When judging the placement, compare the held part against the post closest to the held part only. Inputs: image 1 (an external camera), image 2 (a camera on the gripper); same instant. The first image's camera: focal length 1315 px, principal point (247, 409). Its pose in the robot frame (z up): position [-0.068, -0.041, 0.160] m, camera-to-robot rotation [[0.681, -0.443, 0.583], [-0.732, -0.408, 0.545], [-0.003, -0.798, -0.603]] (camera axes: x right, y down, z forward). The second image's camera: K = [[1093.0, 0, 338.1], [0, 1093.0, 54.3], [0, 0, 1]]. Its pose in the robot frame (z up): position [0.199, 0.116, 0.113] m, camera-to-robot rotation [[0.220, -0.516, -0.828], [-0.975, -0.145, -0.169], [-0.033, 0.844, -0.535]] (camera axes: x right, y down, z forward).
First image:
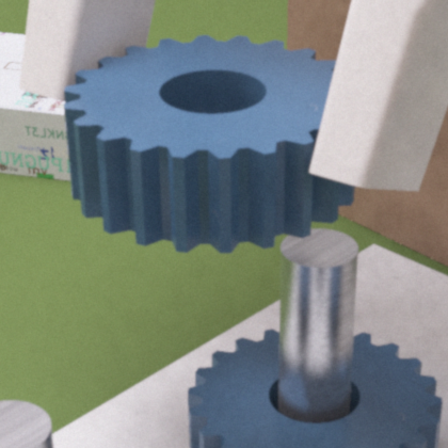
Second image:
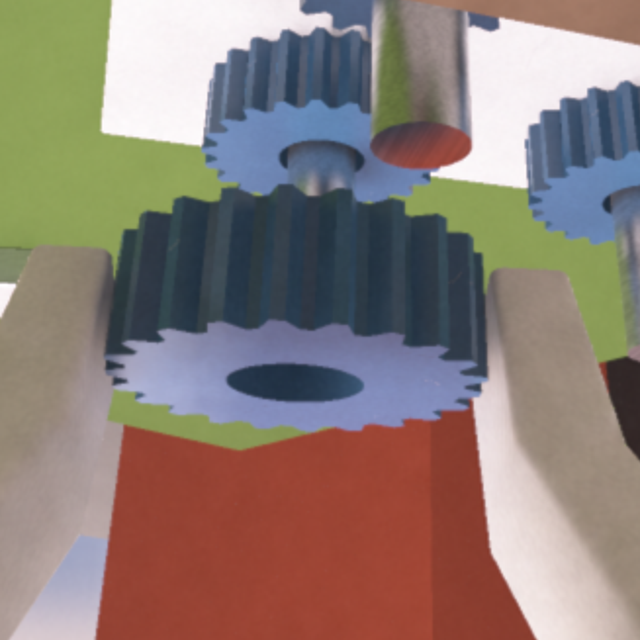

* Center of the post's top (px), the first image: (319, 247)
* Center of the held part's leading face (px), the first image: (214, 181)
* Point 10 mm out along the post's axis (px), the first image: (321, 194)
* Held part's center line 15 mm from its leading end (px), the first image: (212, 93)
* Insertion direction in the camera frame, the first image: [0.00, 0.80, 0.60]
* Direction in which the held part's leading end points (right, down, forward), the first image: [0.00, 0.80, 0.60]
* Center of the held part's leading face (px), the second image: (301, 262)
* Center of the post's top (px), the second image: (421, 146)
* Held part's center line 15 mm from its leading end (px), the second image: (295, 380)
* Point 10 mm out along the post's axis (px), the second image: (421, 219)
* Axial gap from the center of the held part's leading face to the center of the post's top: 13 mm
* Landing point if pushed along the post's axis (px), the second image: (306, 174)
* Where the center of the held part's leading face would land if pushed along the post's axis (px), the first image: (216, 248)

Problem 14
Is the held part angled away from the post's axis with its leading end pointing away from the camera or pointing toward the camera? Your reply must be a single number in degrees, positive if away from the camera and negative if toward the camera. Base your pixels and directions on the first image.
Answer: 0

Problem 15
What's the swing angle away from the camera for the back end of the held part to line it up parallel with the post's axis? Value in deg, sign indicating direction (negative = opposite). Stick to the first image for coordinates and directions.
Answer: 0

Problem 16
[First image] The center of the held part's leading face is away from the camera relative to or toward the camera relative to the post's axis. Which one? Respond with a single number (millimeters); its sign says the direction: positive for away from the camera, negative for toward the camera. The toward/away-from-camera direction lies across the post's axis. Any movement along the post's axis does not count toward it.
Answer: -1
